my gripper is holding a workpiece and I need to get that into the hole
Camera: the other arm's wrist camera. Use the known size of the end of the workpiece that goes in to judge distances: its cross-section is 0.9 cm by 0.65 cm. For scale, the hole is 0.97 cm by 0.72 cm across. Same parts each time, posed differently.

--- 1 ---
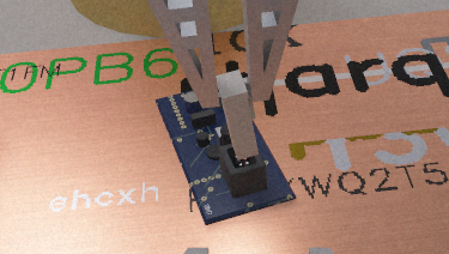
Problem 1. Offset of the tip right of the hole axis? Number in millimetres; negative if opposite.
1.2

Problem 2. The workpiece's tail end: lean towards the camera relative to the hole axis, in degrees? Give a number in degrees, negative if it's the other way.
0

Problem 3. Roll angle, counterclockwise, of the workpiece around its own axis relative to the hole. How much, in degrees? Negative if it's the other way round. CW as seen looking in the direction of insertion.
-6

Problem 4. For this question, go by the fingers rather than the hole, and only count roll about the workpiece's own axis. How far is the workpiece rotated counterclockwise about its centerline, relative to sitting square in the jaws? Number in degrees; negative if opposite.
5
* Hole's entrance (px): (241, 155)

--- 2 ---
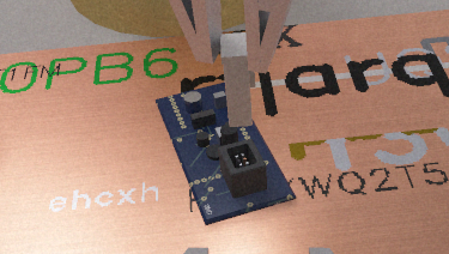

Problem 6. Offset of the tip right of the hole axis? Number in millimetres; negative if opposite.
0.6

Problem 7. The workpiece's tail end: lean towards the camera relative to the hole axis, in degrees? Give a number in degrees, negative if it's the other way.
0

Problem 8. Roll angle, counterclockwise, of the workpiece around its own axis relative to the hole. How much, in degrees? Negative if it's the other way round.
-16

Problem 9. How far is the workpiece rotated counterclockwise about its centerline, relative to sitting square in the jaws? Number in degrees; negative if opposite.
20
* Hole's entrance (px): (241, 155)

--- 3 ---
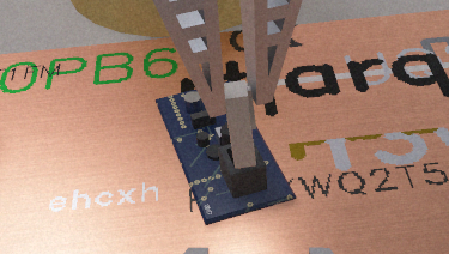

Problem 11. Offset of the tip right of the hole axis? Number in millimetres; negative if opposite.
0.9

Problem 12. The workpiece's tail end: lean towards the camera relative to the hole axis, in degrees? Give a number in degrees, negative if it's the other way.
-11

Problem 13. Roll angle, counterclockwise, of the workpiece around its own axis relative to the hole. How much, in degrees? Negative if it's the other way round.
-14

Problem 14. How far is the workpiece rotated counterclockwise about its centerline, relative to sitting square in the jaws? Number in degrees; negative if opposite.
-14
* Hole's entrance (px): (241, 155)

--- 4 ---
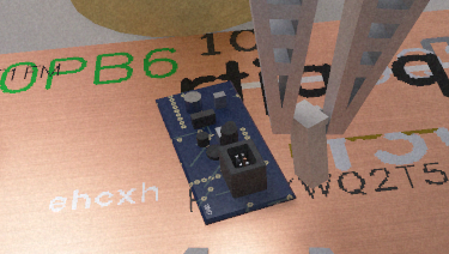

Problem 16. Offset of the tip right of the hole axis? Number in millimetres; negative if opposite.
21.0

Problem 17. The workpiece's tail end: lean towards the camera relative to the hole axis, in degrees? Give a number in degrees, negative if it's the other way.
-1

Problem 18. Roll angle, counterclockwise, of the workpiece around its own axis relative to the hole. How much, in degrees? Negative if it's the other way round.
14

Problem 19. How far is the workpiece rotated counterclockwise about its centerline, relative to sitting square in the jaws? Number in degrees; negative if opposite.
27
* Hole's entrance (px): (241, 155)
